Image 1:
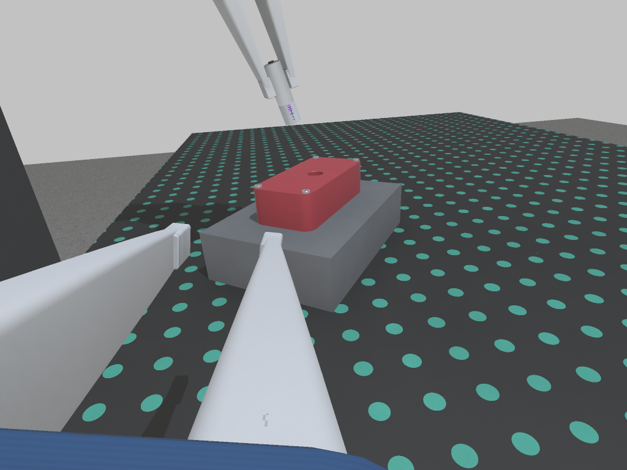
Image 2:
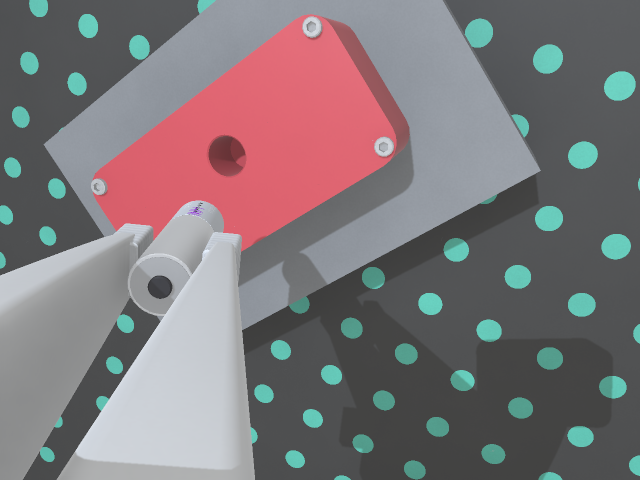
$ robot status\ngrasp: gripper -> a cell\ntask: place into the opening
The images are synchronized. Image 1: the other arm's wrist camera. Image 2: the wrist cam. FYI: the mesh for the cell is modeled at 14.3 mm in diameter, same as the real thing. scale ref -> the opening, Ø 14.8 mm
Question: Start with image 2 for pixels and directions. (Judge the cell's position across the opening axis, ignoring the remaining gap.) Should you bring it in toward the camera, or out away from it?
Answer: Out away from it
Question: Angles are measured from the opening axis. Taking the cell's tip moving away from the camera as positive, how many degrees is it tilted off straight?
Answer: 16°
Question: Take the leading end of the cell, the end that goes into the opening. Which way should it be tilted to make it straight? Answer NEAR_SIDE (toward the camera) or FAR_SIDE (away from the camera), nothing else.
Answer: NEAR_SIDE
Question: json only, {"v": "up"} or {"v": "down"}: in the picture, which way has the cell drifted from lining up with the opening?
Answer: {"v": "down"}
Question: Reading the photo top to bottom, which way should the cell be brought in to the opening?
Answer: Toward the top
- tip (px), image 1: [293, 121]
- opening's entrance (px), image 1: [315, 173]
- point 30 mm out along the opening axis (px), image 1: [313, 140]
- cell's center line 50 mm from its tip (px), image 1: [271, 62]
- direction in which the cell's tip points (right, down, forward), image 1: [0.32, 0.79, 0.52]
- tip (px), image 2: [199, 224]
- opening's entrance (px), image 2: [226, 156]
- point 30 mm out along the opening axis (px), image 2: [186, 169]
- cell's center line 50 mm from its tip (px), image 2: [160, 286]
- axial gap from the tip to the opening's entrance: 45.7 mm
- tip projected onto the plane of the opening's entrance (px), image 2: [258, 193]
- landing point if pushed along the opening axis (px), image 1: [297, 172]
